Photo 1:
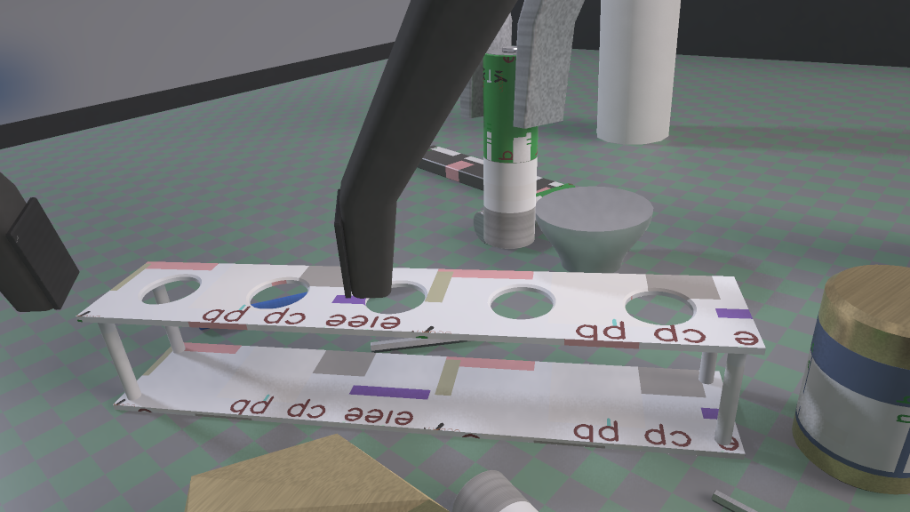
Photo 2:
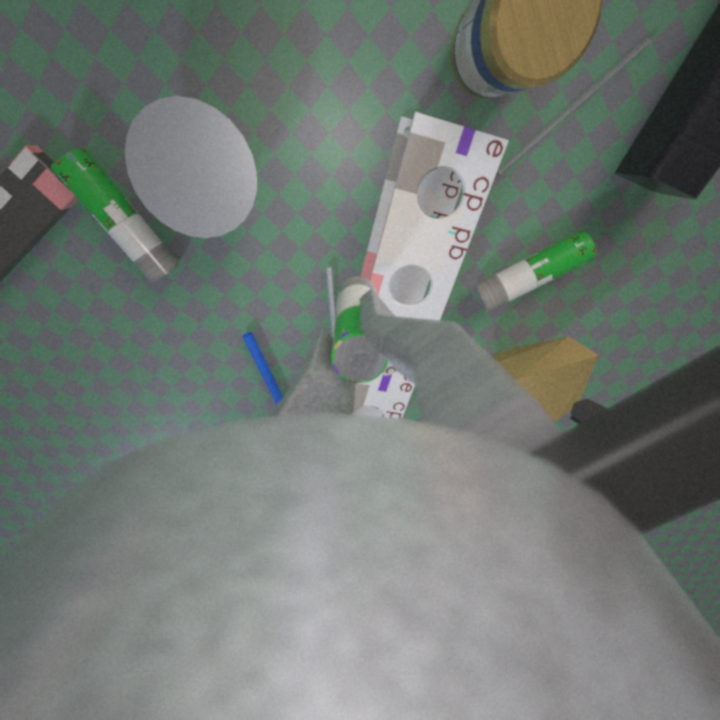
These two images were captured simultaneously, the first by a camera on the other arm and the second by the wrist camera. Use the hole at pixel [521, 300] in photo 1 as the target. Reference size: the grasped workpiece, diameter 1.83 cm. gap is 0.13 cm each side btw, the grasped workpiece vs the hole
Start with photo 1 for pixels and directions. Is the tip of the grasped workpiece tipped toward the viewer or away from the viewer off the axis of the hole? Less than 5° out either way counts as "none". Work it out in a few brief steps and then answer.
Tip at (509,239)
50 mm back along its center line: (511,99)
If it were straight, that would be at (504,100)
The difference has a component of 1.3 px away from the viewer
At about 0.71 px/mm, that's 1.3 / 0.71 = 1.8 mm
Its tail end leans asin(1.8 / 50) = 2° that way, so its tip points toward the viewer
Answer: none
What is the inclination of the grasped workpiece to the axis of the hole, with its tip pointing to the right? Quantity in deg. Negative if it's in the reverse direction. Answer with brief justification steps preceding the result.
Tip at (509,239)
50 mm back along its center line: (511,99)
If it were straight, that would be at (504,100)
The difference has a component of 6.6 px to the right
At about 3.07 px/mm, that's 6.6 / 3.07 = 2.1 mm
Its tail end leans asin(2.1 / 50) = 2° that way, so its tip points to the left
Answer: -2
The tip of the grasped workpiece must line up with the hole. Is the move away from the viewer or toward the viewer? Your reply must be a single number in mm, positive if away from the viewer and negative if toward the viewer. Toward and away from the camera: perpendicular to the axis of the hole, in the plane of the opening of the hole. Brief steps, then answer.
Photo 1: tip at (509,239), hole at (521,300)
Photo 2: tip at (357,294), hole at (410,286)
Let g be the gap along the axis, d the offset away from photo 1's camera, and s the offset to the right in photo 1
s ≈ -3.6 mm
In photo 1 it looks 22.4 mm out along the axis: 0.85 g + 0.52 d + 0.01 s = 22.4
In photo 2 it looks -23.9 mm across the axis (right is positive): -0.82 d + 0.58 s = -23.9
Solving: g = 10.1 mm, d = 26.6 mm
Answer: -26.6
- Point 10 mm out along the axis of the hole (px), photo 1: (520,274)
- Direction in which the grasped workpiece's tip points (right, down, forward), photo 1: [0.02, 0.90, 0.43]
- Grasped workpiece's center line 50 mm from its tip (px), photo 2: (359,339)
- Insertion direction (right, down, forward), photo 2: [-0.05, -0.51, 0.86]
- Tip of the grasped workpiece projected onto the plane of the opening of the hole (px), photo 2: (356,287)
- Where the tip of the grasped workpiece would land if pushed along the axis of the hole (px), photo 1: (509,263)
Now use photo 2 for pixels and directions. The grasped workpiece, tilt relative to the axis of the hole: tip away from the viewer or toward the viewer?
Away
